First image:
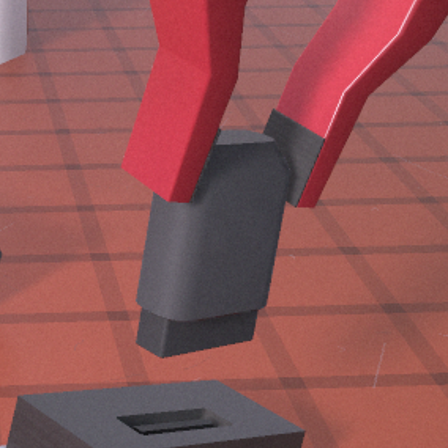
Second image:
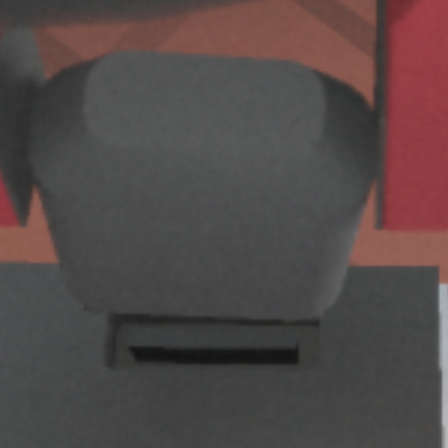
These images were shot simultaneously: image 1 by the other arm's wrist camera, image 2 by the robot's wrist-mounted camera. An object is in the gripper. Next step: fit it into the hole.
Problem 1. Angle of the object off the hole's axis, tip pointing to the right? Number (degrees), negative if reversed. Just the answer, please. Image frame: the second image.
-6

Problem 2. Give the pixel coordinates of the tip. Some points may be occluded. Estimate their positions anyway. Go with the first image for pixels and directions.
(195, 341)

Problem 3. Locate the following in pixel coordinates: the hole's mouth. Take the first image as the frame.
(175, 421)

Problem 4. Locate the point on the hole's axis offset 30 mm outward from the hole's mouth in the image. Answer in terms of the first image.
(211, 277)

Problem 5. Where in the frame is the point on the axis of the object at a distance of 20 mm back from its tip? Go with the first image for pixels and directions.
(211, 245)

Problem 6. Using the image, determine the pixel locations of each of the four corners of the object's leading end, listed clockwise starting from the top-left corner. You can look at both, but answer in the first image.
(133, 343), (226, 325), (254, 340), (161, 359)

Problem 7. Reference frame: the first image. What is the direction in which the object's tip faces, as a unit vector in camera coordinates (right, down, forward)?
[-0.13, 0.97, 0.20]

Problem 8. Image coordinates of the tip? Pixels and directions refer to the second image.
(204, 283)

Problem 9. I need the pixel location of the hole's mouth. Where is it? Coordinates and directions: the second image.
(211, 336)

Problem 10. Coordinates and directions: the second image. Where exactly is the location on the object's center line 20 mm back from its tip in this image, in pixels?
(205, 211)

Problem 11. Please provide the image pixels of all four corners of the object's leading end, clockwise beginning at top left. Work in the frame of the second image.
(89, 245), (322, 256), (320, 322), (81, 311)

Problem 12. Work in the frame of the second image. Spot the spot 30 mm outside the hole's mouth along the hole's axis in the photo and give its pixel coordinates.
(182, 245)

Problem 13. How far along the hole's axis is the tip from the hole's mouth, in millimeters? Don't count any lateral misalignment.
17.0 mm

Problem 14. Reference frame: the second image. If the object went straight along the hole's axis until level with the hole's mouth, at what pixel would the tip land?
(218, 331)

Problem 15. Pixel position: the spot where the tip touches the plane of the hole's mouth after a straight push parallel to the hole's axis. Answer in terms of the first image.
(175, 422)
